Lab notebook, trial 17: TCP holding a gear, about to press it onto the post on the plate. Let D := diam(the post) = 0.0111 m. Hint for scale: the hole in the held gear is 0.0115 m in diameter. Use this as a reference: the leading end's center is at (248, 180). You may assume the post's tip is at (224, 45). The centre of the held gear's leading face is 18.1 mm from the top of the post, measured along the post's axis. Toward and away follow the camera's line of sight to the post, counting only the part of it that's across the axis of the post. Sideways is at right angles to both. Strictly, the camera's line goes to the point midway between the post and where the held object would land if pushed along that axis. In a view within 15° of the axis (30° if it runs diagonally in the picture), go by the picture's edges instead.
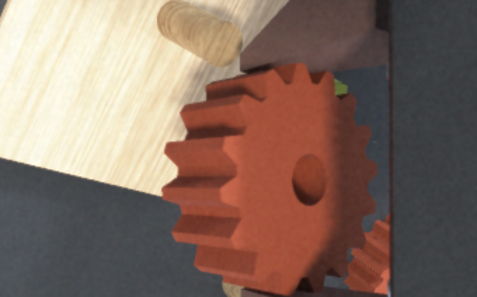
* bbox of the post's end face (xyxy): [205, 22, 242, 67]
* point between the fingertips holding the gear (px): (261, 180)
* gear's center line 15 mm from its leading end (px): (293, 179)
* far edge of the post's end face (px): (238, 55)
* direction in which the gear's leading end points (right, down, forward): [-0.68, 0.00, 0.73]
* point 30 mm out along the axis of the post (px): (304, 86)
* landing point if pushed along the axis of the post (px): (208, 149)
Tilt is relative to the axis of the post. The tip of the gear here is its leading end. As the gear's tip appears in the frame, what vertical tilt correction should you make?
Tip tilted up
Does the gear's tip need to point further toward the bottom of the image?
No
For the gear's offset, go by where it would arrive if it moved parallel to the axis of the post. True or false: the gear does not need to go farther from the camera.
True
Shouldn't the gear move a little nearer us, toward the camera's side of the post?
Yes
